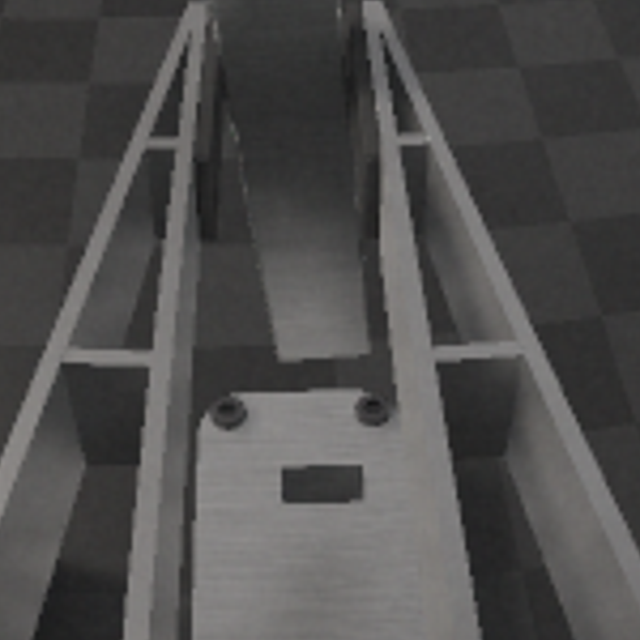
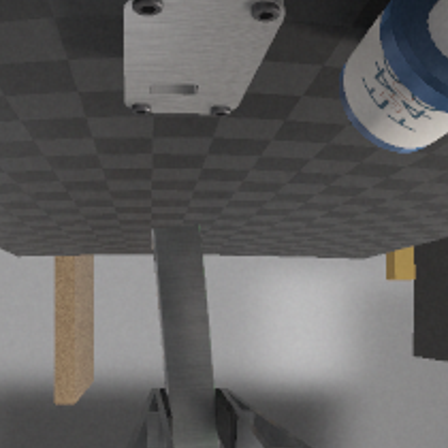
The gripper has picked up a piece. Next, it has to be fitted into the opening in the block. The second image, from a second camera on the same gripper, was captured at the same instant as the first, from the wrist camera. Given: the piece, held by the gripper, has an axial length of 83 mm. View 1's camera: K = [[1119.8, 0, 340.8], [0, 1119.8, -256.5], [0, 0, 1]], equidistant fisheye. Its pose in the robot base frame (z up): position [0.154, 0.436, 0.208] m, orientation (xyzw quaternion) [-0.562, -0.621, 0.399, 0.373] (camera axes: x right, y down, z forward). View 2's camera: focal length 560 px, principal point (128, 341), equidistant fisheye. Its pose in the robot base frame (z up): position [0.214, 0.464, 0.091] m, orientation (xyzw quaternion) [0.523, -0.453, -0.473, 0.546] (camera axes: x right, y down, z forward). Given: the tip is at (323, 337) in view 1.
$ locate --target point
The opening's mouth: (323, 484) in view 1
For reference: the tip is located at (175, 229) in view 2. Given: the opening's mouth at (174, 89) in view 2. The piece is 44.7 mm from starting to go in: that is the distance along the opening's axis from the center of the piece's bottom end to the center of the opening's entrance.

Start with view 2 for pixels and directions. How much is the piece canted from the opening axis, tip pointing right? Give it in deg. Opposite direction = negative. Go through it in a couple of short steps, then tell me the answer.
Tip at (175, 229)
50 mm back along its center line: (189, 394)
If it were straight, that would be at (175, 394)
The difference has a component of 14.5 px right
At about 3.31 px/mm, that's 14.5 / 3.31 = 4.4 mm
Its rear end leans asin(4.4 / 50) = 5° that way, so its tip points left
So: -5

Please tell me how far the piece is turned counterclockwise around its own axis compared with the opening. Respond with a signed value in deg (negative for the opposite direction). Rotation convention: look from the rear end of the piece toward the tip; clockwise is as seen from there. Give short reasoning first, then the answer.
Across its tip, its midline runs from (151, 230) to (198, 227)
Matched to the opening, that would run from (151, 230) to (198, 227)
So it's rolled about 0°
So: 0

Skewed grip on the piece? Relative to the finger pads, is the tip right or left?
Left
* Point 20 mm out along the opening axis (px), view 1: (323, 430)
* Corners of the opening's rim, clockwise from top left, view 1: (281, 466), (362, 464), (365, 501), (282, 504)
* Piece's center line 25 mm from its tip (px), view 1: (308, 235)
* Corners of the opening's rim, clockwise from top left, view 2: (151, 83), (199, 84), (196, 94), (150, 93)
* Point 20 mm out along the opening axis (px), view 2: (175, 148)
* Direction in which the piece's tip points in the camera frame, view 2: [-0.09, -1.00, -0.03]
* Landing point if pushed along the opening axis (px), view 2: (173, 91)
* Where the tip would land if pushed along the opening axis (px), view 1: (322, 474)
